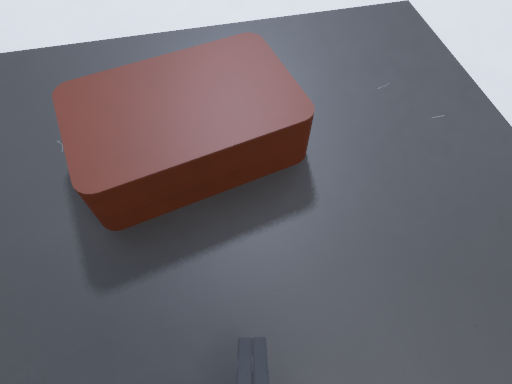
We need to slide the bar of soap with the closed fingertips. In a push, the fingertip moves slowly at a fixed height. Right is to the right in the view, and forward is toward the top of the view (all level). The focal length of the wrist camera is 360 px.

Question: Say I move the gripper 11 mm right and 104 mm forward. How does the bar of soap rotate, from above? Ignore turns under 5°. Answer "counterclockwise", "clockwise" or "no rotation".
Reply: counterclockwise

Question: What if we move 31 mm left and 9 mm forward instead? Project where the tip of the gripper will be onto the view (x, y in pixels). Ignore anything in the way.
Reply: (144, 329)

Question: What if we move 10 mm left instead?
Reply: (215, 362)

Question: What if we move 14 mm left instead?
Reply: (203, 362)

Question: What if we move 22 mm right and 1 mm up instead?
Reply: (331, 362)
